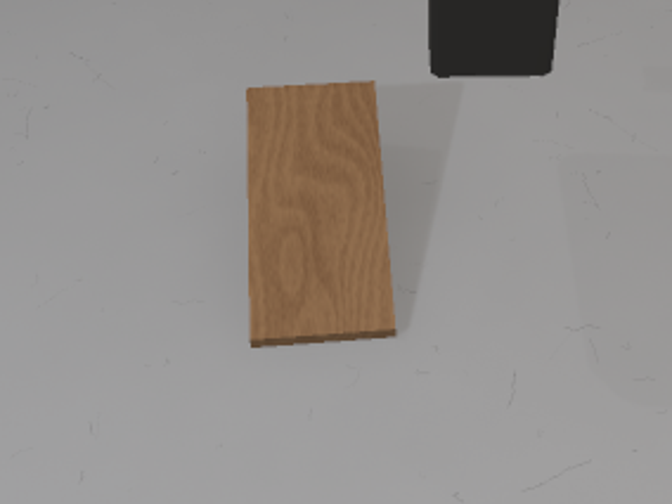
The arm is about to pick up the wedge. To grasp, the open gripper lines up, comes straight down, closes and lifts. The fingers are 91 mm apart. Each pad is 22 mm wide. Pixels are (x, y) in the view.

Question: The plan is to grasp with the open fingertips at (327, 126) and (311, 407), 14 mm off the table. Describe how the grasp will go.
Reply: A finger hits the wedge on the way in.
